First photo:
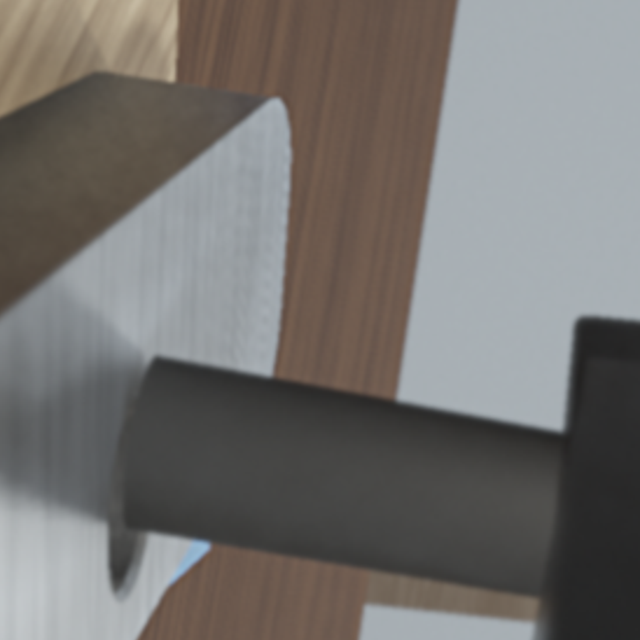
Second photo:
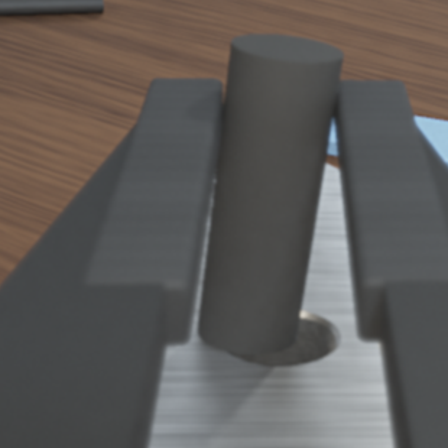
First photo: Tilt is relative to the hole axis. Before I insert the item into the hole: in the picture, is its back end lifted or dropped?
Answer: Dropped
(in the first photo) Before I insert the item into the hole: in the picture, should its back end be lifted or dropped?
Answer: Lifted
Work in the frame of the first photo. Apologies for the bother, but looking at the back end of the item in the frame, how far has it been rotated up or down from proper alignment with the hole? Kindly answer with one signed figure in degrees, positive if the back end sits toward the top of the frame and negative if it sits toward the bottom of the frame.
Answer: -3°
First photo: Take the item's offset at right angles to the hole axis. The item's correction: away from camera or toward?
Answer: Away from the camera.
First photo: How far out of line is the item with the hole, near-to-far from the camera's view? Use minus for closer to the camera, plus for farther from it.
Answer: -2.3 mm
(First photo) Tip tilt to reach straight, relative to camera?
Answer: 2° away from the camera.
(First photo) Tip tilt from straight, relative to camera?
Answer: 2° toward the camera.
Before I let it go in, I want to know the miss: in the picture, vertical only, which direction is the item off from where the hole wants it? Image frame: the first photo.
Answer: Up
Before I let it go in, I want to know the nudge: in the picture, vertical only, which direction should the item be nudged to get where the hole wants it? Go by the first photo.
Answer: Down
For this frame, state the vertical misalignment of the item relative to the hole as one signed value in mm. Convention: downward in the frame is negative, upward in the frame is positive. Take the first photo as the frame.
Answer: +4.2 mm
